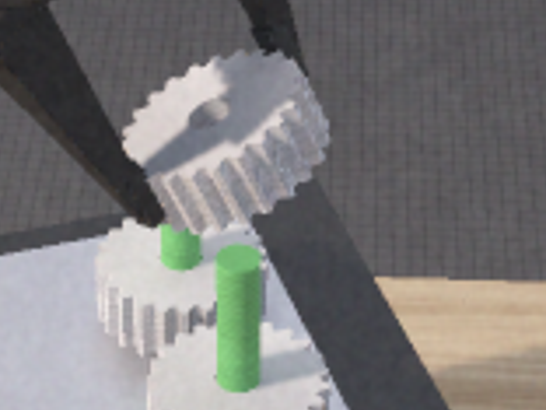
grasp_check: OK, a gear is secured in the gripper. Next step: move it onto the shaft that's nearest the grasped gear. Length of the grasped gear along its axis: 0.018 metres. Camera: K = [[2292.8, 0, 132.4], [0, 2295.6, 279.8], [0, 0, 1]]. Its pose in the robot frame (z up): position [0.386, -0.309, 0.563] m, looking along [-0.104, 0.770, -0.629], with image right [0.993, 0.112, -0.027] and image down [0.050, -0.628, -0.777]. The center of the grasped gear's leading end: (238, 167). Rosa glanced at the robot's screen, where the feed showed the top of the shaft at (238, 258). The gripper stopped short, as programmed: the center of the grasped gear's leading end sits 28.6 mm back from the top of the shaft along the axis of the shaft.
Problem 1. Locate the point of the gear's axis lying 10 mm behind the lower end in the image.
(222, 136)

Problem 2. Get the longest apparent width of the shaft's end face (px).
45

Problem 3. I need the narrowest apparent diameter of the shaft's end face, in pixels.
28

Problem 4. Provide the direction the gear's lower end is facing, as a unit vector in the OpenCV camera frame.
[0.44, 0.72, 0.55]

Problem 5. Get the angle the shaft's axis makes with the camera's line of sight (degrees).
52

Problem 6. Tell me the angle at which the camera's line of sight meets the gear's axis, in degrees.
58

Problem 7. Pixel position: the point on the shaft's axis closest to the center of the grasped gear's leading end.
(238, 167)

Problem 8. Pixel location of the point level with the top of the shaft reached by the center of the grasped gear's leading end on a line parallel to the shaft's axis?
(238, 258)

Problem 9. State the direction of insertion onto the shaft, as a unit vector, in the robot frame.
[0.00, 0.00, -1.00]

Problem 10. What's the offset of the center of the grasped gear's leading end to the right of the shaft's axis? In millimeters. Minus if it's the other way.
0.0

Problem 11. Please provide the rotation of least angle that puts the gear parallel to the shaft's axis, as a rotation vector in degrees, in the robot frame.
[-1, 24, 0]

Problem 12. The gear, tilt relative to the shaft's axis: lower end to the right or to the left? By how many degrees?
24° right

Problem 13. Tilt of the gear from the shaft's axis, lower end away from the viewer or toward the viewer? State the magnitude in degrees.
1° toward

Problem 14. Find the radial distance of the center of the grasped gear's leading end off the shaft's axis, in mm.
0.0
